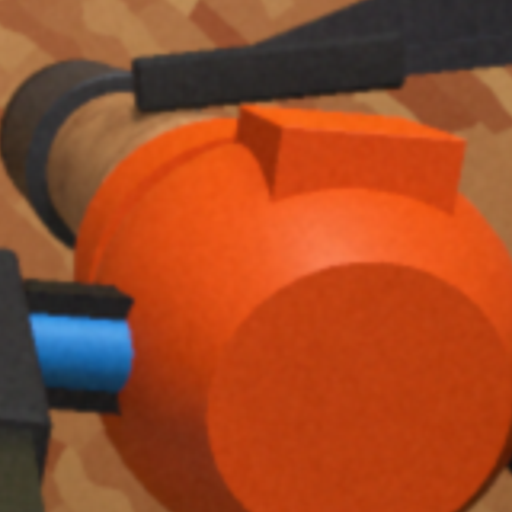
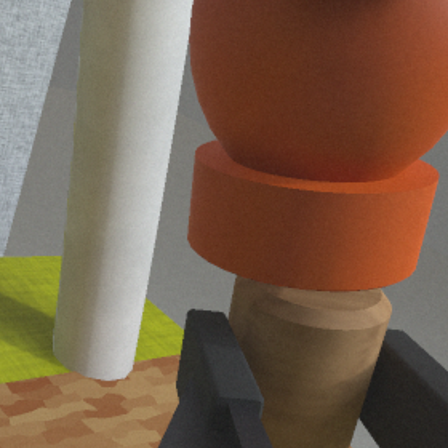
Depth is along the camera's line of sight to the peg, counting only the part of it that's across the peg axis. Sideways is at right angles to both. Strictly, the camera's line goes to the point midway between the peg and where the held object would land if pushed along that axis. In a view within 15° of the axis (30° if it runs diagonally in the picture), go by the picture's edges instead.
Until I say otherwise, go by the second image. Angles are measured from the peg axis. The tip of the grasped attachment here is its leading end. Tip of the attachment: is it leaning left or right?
Right.

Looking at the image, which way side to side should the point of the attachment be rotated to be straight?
Left

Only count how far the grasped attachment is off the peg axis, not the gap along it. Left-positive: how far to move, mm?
-4 mm

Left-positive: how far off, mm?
4 mm

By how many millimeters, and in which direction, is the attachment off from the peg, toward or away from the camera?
2 mm toward the camera

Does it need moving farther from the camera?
Yes.
